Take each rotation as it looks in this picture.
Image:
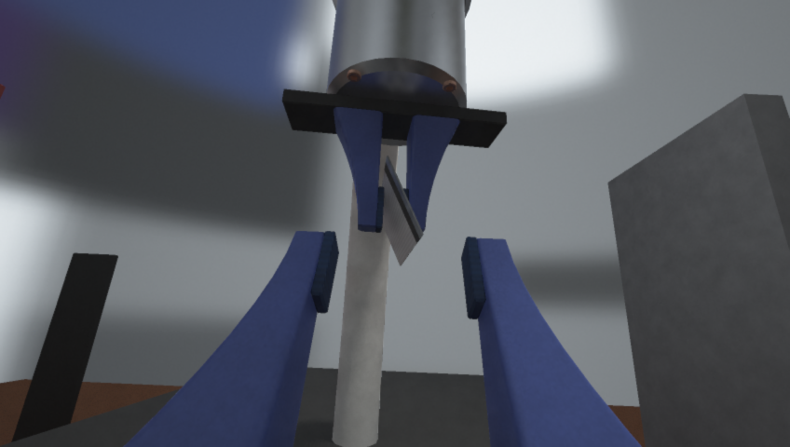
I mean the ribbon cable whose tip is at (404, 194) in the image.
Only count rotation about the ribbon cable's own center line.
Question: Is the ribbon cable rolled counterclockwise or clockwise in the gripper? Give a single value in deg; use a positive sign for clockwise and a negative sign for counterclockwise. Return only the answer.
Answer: -25
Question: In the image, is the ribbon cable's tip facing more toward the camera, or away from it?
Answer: toward
